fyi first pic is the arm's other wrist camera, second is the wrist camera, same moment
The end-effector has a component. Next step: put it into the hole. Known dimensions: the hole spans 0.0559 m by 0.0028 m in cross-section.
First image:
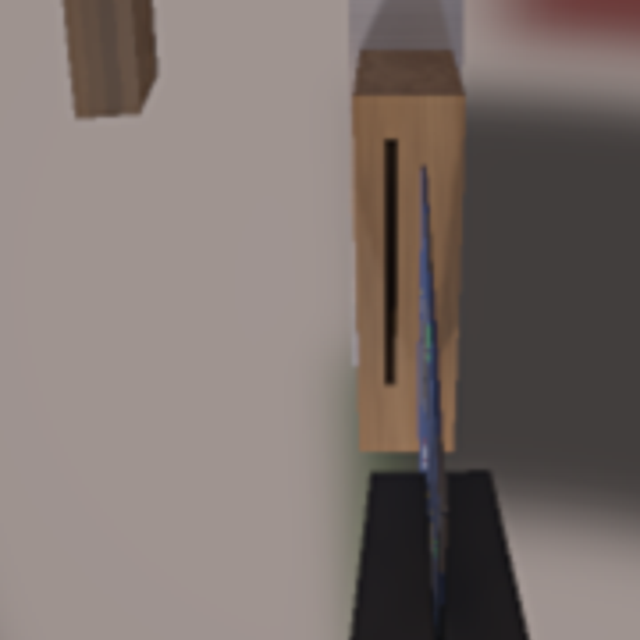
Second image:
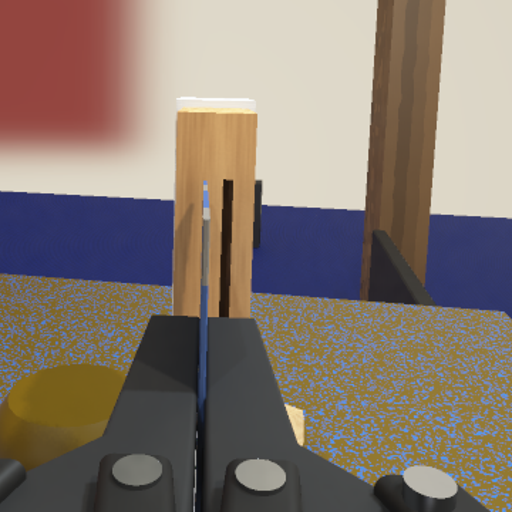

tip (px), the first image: [421, 288]
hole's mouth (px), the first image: [390, 270]
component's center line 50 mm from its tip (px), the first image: [428, 464]
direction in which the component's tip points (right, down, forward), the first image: [0.01, -0.54, 0.84]
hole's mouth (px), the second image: [225, 279]
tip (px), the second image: [202, 281]
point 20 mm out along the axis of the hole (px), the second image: [227, 305]
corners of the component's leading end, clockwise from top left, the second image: [203, 185], [206, 185], [201, 376], [198, 376]
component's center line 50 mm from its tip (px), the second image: [201, 341]
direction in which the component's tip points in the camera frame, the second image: [0.02, -0.03, 1.00]
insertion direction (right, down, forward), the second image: [0.03, -0.12, 0.99]
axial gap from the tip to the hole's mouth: 5.8 mm
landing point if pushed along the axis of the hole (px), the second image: [202, 274]
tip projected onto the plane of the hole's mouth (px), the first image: [421, 275]

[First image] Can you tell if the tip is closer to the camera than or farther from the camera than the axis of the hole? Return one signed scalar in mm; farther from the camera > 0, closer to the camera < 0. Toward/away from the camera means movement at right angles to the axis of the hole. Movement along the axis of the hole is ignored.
1.4

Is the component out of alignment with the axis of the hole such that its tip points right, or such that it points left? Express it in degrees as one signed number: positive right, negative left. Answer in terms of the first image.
1

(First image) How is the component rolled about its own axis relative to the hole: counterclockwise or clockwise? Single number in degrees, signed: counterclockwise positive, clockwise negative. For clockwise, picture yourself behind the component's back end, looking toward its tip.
0

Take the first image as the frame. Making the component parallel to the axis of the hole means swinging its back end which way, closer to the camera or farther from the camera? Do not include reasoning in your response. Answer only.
closer
